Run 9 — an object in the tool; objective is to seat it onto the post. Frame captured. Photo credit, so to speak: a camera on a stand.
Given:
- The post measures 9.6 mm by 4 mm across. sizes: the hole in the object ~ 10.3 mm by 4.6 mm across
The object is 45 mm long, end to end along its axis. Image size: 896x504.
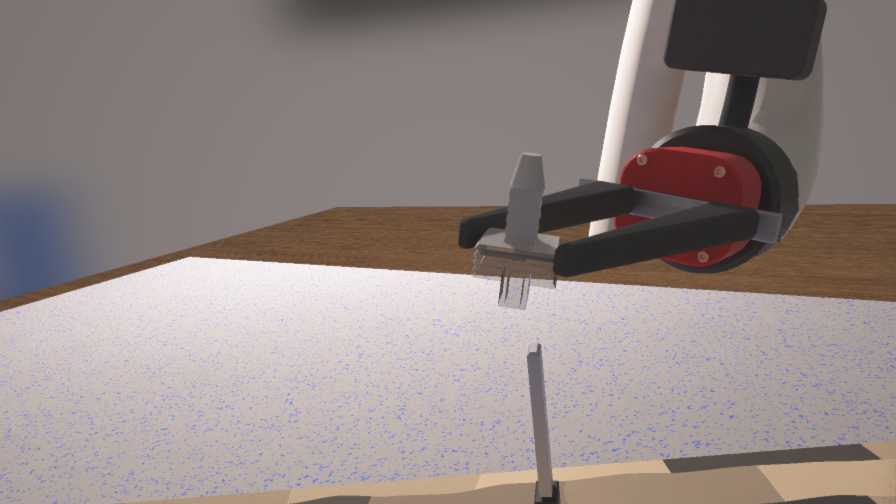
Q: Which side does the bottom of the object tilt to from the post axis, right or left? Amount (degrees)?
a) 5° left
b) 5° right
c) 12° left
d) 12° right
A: c

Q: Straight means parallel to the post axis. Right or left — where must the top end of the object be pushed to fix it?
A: It must be pushed to the left.

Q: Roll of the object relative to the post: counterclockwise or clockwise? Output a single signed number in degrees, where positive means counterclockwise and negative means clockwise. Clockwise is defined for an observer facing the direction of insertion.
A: -1

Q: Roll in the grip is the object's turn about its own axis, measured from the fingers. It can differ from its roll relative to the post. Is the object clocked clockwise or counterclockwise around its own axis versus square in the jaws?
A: counterclockwise
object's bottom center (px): (513, 301)
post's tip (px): (533, 347)
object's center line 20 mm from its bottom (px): (521, 238)
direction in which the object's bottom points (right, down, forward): [-0.09, 0.96, 0.25]
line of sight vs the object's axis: 72°
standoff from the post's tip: 15.4 mm
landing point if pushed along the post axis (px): (517, 348)
